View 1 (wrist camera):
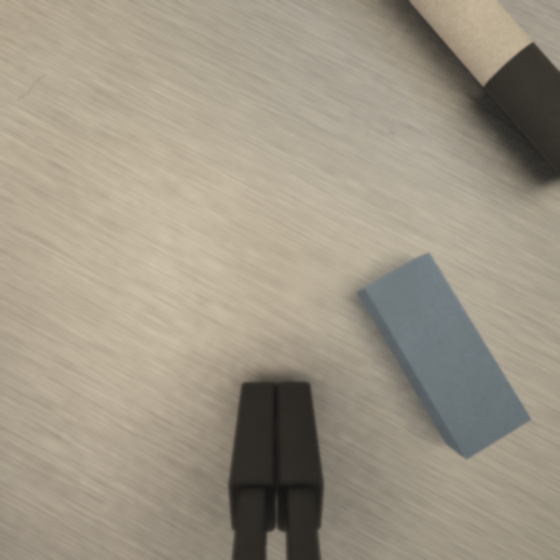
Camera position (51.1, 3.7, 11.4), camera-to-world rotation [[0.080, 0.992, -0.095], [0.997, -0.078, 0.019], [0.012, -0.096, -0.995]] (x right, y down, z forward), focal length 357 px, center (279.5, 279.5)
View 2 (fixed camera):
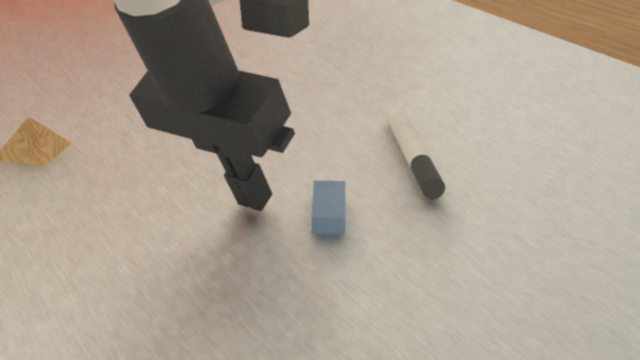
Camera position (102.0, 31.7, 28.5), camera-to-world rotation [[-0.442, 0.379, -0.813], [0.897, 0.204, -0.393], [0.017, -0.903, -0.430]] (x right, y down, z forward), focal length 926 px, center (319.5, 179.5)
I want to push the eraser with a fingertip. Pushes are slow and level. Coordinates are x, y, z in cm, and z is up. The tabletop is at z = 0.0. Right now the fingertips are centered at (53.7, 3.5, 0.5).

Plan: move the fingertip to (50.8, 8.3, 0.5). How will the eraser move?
It slides, and turns clockwise by about 40° (seen from above).
